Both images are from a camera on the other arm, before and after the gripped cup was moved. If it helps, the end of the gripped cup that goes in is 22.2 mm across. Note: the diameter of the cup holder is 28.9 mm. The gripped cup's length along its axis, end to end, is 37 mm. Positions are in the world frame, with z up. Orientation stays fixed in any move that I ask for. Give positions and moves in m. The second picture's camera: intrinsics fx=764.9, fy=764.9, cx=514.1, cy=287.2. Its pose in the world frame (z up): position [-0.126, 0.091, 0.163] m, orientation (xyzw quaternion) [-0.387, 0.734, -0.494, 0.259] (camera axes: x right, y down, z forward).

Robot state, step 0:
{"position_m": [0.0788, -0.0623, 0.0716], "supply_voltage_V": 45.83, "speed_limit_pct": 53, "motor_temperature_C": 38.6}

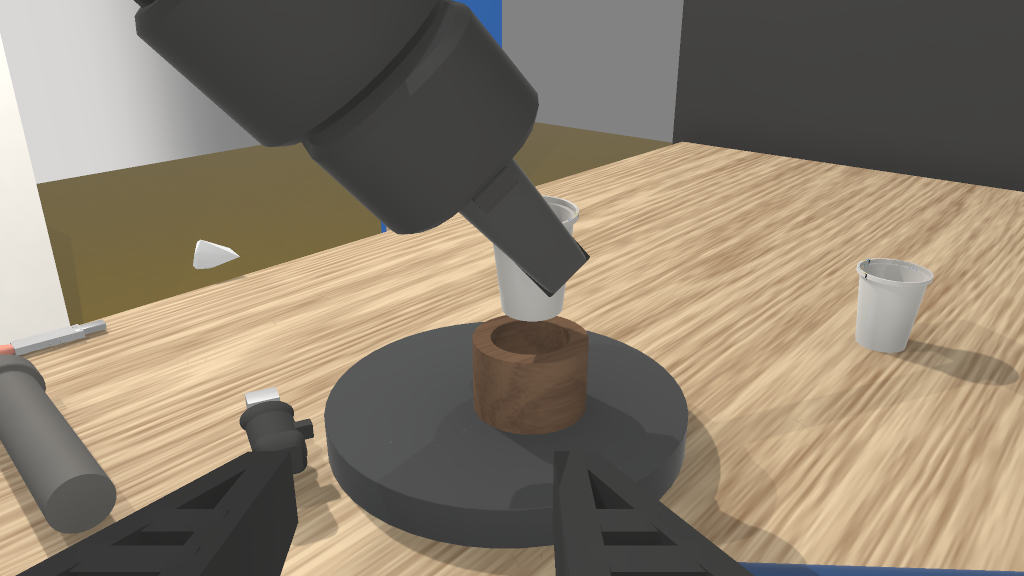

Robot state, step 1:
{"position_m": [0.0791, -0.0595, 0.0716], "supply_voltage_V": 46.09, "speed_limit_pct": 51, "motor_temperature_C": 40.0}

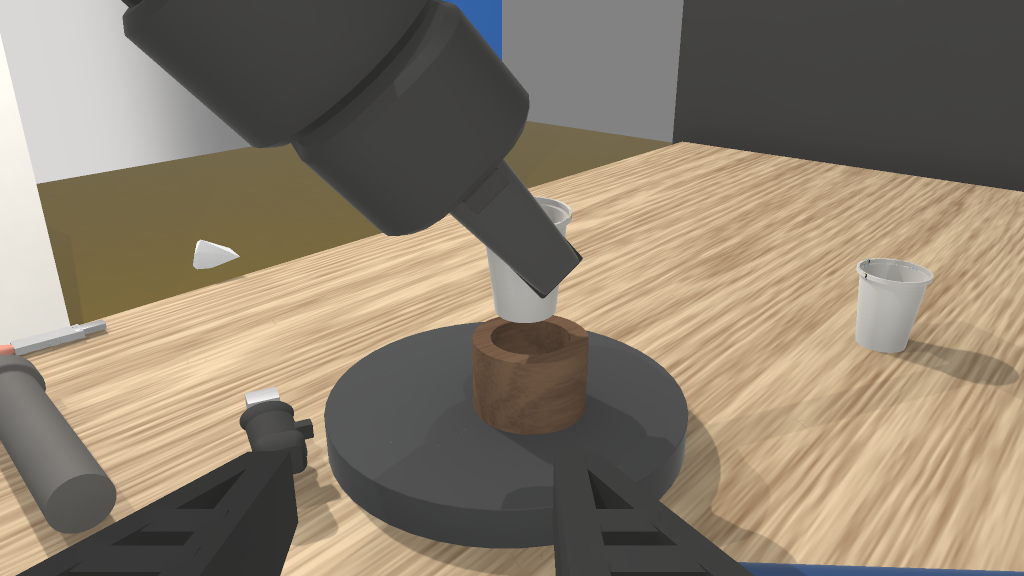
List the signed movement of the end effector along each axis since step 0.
[0.0003, 0.0028, 0.0000]
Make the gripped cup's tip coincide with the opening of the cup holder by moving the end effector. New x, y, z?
[0.0745, -0.0585, 0.0625]
